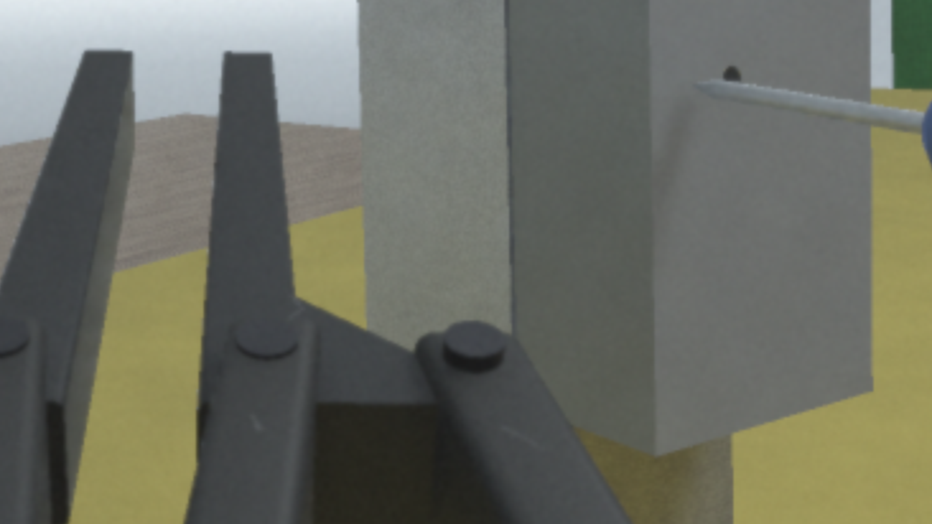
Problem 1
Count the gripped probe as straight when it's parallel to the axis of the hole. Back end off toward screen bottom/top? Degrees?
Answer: Toward screen bottom, 2°

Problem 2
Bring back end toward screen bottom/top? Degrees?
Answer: Toward screen top, 2°

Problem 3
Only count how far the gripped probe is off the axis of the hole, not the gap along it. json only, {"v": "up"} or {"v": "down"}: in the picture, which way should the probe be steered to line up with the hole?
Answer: {"v": "up"}

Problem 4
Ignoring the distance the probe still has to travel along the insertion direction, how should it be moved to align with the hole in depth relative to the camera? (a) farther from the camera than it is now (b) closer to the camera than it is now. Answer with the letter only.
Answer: a

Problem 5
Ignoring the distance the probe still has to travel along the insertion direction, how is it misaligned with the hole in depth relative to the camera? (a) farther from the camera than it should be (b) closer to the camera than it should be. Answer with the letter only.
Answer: b
